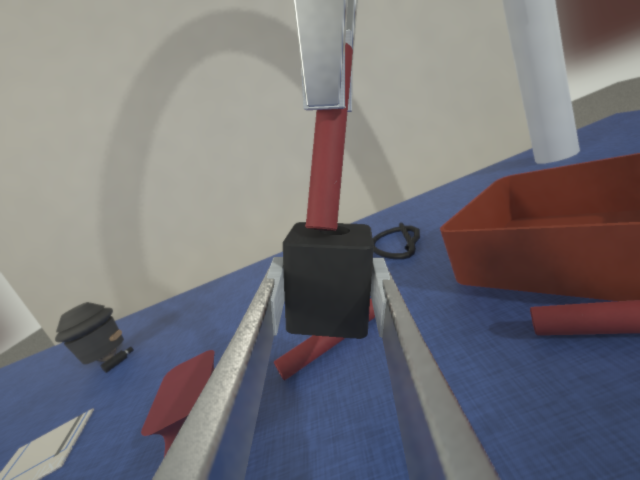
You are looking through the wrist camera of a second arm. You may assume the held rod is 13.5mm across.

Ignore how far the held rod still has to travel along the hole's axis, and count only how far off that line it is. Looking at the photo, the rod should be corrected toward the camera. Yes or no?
No

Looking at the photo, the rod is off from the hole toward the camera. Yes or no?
Yes

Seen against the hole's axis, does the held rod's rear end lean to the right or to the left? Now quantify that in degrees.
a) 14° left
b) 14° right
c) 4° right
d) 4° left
c

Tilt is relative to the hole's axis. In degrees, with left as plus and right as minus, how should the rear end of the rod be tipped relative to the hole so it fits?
+4°

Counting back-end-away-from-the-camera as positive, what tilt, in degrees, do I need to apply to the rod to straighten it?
-22 degrees

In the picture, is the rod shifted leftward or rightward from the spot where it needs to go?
It's shifted leftward.

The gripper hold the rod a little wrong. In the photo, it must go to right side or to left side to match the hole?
Right side
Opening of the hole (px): [334, 230]
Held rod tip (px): [321, 229]
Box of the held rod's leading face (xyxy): [307, 227, 335, 231]
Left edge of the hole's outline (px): [319, 230]
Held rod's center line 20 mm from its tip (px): [325, 183]
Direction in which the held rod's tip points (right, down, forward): [-0.09, 1.00, -0.03]
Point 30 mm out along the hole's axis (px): [335, 162]
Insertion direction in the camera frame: [0.00, 0.94, 0.34]
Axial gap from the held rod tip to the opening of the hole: 3.0 mm
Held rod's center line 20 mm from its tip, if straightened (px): [321, 182]
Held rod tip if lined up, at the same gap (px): [334, 223]
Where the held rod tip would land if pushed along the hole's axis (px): [321, 236]
